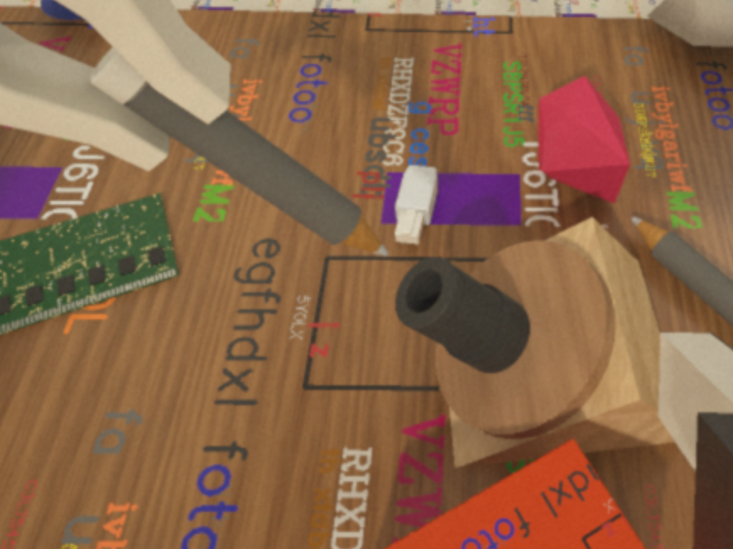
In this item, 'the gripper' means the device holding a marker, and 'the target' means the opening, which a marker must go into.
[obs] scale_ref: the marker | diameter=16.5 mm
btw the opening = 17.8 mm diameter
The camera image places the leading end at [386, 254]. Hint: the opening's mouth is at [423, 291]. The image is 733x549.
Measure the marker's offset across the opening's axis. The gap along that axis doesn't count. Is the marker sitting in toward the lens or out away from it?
out
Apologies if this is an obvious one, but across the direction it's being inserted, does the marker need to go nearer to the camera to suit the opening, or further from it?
nearer
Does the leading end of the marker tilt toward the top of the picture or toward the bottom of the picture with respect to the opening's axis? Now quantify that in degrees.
down, 2.5°
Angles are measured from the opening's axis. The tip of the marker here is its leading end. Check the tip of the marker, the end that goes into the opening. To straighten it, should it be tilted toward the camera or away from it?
Away from it
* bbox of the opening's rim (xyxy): [405, 269, 442, 313]
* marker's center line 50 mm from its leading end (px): [279, 179]
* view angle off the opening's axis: 46.8°
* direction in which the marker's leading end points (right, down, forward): [0.63, 0.54, 0.57]
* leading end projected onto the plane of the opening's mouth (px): [420, 275]
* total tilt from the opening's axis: 9.2°
